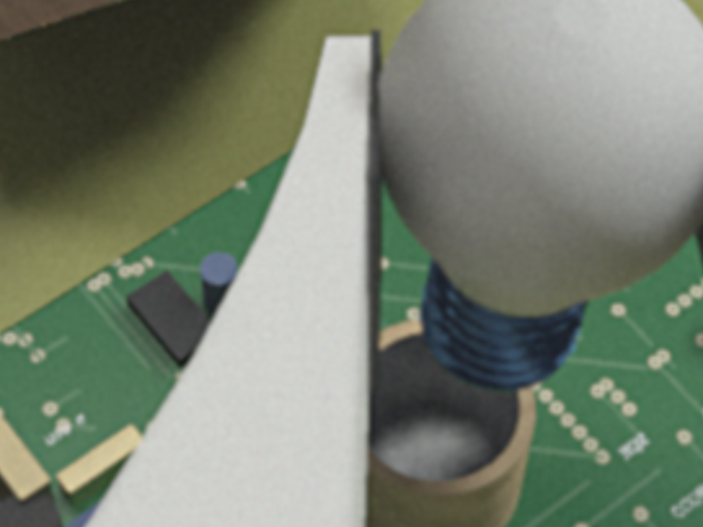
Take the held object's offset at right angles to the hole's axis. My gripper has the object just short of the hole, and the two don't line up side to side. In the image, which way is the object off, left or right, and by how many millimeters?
Right, 4.2 mm

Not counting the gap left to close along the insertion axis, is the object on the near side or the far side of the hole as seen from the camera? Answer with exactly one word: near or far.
far

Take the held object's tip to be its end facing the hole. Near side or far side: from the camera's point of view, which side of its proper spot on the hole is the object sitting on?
Far side

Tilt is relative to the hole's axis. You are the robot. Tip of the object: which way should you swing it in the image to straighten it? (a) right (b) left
a

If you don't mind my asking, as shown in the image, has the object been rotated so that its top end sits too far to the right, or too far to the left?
Its top end sits 3° too far to the right.
